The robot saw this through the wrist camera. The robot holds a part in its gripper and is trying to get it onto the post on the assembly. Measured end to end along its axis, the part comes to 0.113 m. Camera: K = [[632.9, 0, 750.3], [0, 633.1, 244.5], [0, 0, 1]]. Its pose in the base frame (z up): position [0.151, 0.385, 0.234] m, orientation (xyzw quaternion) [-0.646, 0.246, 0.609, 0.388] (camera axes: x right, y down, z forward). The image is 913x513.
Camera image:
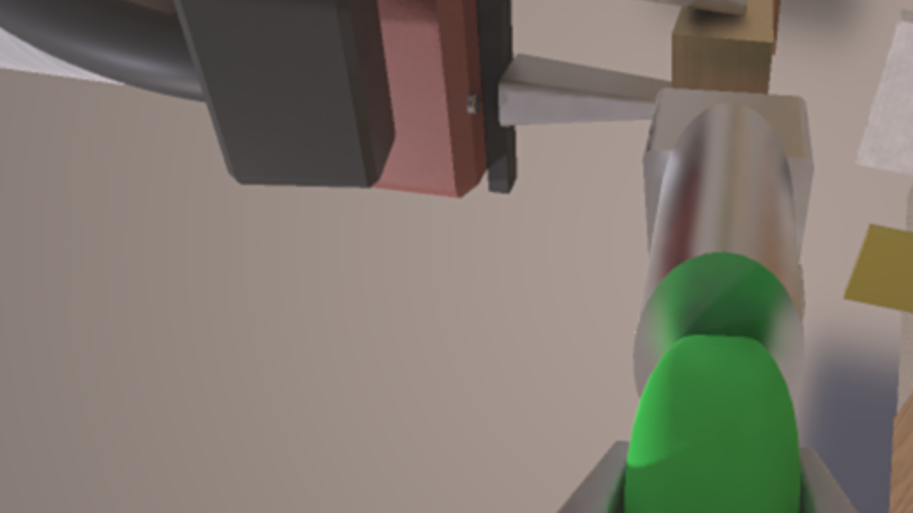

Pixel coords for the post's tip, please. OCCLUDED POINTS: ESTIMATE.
[720, 86]
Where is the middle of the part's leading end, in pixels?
[729, 154]
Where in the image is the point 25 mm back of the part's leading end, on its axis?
[725, 243]
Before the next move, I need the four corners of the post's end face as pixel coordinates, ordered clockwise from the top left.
[671, 34], [773, 42], [764, 134], [671, 127]
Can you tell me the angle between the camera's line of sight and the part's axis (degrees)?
34
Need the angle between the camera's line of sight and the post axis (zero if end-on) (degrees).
23
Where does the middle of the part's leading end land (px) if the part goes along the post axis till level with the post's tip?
[736, 87]
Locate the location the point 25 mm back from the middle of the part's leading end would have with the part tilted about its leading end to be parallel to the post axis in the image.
[721, 232]
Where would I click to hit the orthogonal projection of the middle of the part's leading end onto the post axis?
[710, 153]
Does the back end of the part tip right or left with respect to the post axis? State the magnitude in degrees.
2° right
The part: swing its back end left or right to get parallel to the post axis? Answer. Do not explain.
left
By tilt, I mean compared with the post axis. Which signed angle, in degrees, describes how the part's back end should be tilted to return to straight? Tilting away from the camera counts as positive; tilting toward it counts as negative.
-5°
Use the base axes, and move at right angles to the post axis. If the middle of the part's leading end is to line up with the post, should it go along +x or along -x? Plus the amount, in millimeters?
0.3 mm -x
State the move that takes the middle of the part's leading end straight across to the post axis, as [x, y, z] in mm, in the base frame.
[-0.3, -0.5, 3.6]
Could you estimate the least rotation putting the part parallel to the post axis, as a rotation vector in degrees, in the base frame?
[-2, -1, 5]
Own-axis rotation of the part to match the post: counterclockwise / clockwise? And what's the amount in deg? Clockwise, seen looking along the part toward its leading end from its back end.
1° clockwise
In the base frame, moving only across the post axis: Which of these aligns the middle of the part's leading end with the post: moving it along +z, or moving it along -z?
+z
